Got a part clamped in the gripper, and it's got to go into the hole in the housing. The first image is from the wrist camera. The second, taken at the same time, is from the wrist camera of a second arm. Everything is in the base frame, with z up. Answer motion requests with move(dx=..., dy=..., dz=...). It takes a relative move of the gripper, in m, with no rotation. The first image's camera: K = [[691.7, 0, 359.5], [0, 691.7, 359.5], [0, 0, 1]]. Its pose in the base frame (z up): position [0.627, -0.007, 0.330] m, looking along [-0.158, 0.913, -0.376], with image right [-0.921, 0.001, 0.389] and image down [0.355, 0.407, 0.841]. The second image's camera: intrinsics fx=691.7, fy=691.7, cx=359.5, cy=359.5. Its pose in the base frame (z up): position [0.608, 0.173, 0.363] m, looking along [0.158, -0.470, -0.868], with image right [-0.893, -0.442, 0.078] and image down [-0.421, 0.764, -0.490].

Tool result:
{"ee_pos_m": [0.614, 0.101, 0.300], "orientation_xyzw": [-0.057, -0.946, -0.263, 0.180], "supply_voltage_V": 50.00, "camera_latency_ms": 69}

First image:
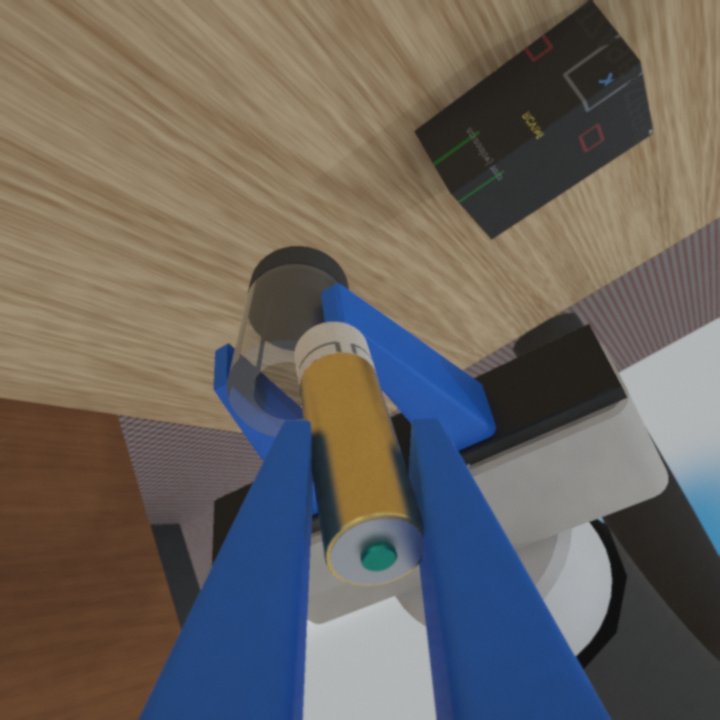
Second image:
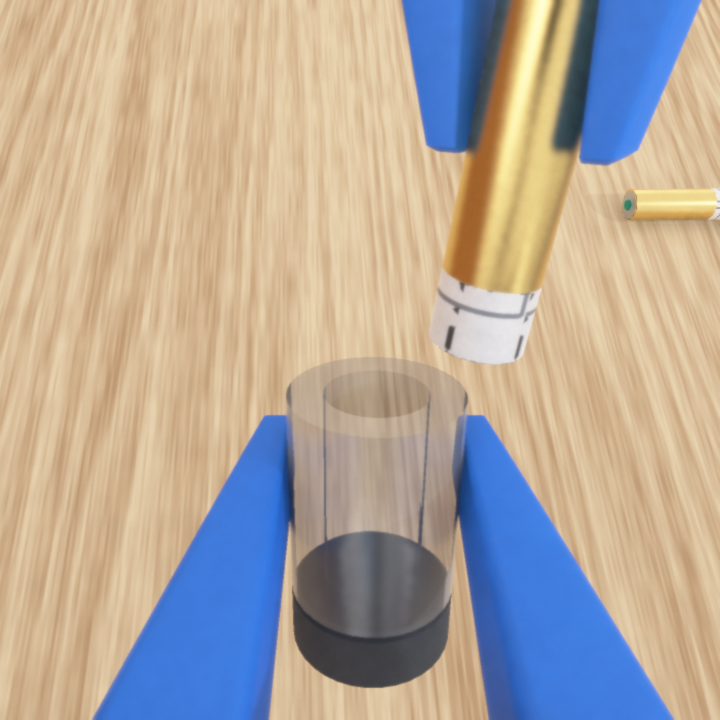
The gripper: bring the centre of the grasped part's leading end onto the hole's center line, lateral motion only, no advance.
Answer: move(dx=0.011, dy=0.011, dz=0.003)

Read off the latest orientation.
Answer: [-0.057, -0.946, -0.263, 0.180]
